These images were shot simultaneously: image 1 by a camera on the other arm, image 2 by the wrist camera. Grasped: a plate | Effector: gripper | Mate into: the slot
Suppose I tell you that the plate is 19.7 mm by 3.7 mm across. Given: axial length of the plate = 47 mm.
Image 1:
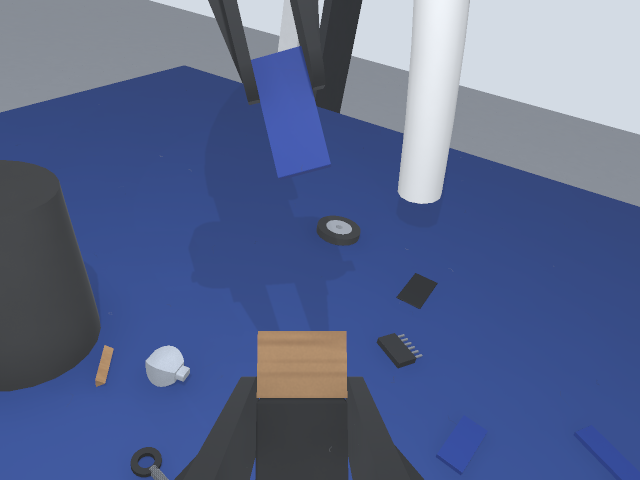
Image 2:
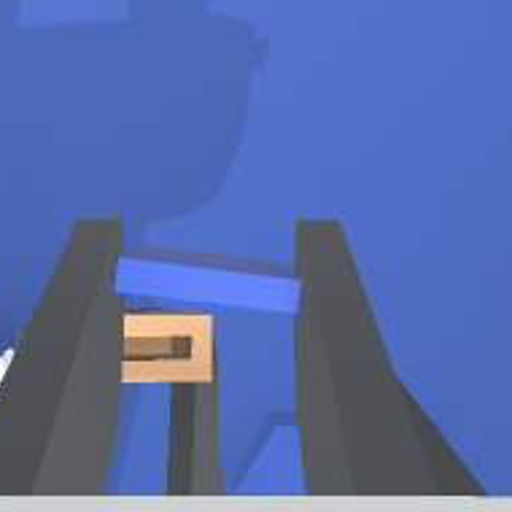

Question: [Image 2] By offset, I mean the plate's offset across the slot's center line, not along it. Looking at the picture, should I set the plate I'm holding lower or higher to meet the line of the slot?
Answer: lower
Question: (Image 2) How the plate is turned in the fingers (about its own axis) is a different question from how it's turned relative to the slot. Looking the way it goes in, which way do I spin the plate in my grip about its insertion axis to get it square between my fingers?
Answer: Counterclockwise
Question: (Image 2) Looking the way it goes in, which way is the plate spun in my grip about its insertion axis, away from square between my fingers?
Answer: Clockwise
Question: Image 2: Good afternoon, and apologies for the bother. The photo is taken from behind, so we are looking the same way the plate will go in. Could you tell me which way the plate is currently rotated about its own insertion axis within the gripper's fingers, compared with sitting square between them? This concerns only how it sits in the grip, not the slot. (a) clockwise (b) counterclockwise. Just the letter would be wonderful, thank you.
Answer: a
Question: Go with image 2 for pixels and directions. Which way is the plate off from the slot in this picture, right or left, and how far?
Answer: Right, 1 mm
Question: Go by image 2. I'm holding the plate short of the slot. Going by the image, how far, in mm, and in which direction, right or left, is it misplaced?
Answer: 1 mm, right
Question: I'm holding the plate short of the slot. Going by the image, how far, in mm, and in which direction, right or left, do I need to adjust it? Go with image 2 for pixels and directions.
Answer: 1 mm, left
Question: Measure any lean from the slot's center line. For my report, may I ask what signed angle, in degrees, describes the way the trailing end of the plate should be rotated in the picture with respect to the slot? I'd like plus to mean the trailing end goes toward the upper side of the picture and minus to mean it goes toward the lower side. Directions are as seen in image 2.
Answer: +2°
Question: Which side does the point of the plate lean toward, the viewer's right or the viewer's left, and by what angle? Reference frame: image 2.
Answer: The viewer's right, 13°
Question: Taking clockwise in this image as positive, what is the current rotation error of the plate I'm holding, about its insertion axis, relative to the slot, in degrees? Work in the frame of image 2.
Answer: +7°
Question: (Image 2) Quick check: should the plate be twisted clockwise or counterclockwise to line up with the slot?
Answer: counterclockwise
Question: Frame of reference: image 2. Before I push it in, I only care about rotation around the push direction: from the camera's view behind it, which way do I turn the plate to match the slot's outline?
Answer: Counterclockwise
